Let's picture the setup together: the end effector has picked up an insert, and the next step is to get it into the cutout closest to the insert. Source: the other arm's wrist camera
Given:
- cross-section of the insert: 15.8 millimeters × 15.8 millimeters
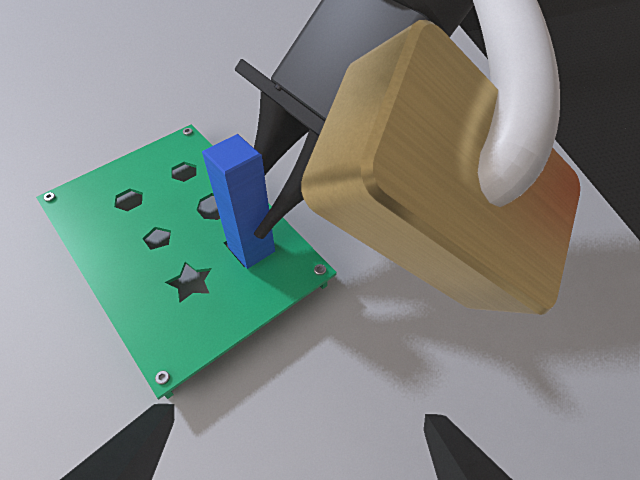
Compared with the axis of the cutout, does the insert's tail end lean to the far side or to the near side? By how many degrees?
Far side, 2 degrees
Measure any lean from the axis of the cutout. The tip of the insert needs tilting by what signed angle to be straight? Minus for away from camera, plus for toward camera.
-2°
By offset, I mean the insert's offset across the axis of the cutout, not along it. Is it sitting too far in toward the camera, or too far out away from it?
Too far in toward the camera
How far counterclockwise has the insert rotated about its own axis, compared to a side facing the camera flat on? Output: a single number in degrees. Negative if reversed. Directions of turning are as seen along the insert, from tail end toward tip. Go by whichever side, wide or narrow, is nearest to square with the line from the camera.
25
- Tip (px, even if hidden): (252, 250)
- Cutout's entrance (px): (249, 245)
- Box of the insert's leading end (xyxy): [230, 233, 273, 268]
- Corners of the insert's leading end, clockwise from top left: (230, 248), (255, 233), (273, 252), (247, 268)
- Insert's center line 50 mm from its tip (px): (235, 172)
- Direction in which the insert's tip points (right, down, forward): [0.02, 0.60, 0.80]
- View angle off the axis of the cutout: 36 degrees
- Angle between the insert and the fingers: 50 degrees
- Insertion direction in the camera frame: [-0.01, 0.57, 0.82]
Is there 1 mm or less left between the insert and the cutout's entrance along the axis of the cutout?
Yes
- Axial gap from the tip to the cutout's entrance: 0 mm
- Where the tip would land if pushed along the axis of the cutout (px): (252, 251)
